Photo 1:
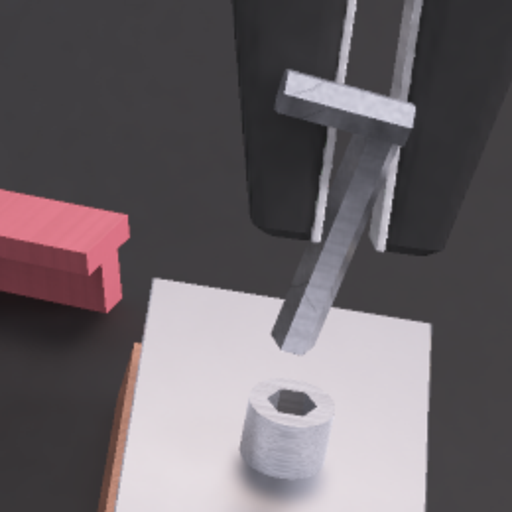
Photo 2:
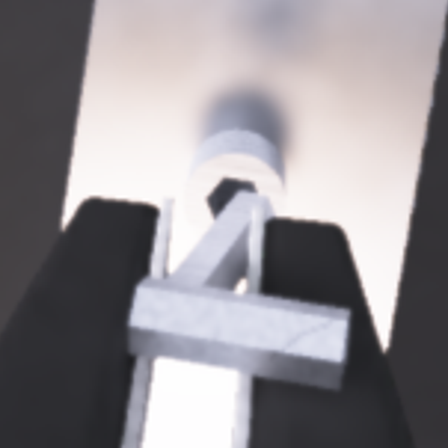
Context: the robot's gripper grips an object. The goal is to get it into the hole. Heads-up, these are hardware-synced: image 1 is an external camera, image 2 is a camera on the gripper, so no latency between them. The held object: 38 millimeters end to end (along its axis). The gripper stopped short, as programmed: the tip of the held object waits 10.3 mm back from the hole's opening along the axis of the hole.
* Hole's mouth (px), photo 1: [292, 402]
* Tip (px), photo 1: [291, 341]
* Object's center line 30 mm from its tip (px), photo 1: [370, 153]
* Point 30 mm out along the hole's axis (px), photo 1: [332, 190]
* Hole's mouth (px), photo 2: [234, 203]
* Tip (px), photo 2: [251, 217]
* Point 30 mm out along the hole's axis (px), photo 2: [220, 339]
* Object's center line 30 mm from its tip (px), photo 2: [189, 301]
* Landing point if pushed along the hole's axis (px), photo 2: [254, 179]
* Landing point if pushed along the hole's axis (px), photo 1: [278, 413]

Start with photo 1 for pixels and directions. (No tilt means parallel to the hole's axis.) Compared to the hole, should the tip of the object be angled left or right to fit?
Right.

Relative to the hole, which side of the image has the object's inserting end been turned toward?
Left

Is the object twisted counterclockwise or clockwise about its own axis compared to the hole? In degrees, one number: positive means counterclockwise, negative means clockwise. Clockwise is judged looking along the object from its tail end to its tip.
+3.2

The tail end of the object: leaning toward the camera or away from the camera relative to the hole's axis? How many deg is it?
Toward, 8.0°

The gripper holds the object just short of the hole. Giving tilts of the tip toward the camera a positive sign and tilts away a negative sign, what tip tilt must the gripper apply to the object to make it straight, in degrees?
+8.0°

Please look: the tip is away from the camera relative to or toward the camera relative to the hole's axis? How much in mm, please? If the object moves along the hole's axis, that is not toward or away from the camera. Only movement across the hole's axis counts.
Toward, 3.0 mm

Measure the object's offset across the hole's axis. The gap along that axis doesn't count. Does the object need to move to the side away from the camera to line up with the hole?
Yes

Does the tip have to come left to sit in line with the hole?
No

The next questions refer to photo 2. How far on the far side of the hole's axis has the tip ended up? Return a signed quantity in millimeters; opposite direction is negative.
-2.8

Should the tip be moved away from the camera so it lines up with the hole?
Yes
